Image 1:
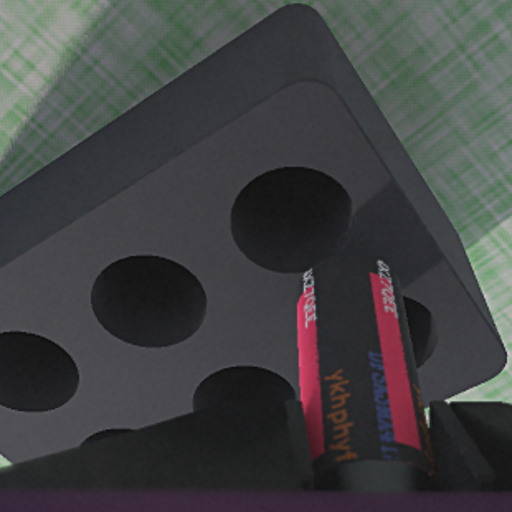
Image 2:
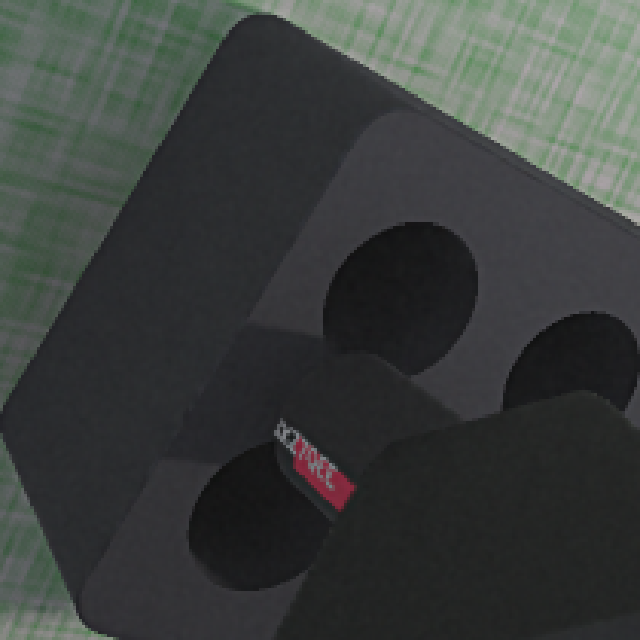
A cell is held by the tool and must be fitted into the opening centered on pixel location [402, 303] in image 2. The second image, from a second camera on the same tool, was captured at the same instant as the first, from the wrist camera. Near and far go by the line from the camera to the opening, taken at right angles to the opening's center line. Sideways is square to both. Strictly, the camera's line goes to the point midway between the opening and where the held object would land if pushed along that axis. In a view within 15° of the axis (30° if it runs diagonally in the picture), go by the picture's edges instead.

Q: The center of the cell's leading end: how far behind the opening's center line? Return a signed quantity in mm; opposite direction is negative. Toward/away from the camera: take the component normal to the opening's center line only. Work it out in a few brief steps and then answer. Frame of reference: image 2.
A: Image 2: tip at [338, 420], opening at [402, 303]
Image 1: tip at [348, 291], opening at [381, 339]
Let g be the gap along the axis, d the offset away from image 2's camera, and s the offset to the right in image 2
s ≈ -12.0 mm
In image 2 it looks 3.0 mm out along the axis: 0.64 g + 0.77 d + 0.05 s = 3.0
In image 1 it looks -3.1 mm across the axis (right is positive): -1.0 d + 0.04 s = -3.1
Solving: g = 2.5 mm, d = 2.6 mm
Answer: +2.6

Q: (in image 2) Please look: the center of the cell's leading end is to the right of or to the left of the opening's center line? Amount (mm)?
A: left, 12.0 mm
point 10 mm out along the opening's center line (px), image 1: [391, 386]
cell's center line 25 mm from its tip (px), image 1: [365, 444]
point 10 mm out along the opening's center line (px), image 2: [455, 353]
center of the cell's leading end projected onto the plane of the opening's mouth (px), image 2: [326, 406]
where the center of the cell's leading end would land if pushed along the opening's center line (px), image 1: [346, 280]
